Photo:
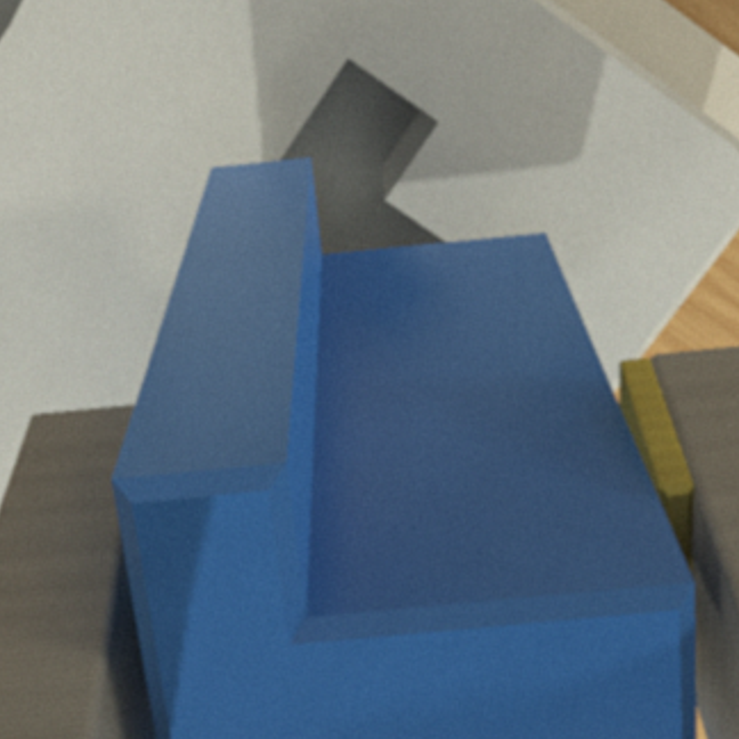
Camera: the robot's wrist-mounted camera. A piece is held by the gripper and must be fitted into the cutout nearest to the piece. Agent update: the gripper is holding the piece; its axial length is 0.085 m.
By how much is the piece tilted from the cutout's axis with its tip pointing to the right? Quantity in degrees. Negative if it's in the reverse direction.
0

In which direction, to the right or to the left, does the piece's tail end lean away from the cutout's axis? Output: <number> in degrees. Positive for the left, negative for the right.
0

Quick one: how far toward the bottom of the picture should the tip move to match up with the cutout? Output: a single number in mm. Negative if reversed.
-0.2

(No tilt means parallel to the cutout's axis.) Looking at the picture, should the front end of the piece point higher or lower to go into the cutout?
lower

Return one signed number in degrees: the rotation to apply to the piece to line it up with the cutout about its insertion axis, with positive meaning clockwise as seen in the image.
40

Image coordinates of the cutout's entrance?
[389, 283]

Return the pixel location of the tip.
[389, 305]

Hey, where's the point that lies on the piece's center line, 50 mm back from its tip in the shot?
[405, 488]

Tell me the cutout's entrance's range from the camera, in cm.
19.4 cm

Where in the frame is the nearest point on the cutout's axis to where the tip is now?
[391, 303]

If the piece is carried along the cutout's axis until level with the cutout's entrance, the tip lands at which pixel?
[387, 285]
